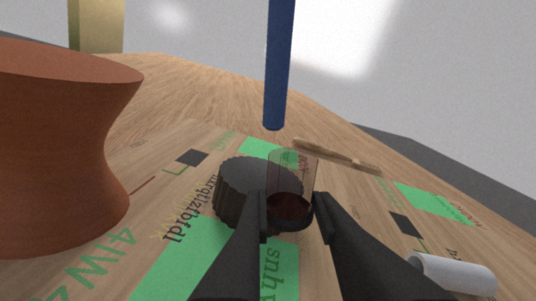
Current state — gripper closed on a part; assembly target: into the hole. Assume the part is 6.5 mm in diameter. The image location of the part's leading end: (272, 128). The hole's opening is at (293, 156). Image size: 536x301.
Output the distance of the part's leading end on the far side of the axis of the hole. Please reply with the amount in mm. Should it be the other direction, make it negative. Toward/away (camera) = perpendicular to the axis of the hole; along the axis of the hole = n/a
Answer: -1.8
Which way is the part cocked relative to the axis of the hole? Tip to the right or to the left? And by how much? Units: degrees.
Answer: 0°
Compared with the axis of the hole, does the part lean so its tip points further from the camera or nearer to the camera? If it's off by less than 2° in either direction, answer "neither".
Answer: neither
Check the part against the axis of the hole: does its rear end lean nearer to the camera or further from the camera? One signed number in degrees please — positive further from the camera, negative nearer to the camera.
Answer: 0
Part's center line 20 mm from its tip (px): (278, 56)
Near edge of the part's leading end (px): (272, 131)
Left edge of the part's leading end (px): (265, 128)
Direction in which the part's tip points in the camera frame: [-0.06, 0.91, 0.40]
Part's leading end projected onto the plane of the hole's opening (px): (270, 157)
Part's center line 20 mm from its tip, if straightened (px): (278, 56)
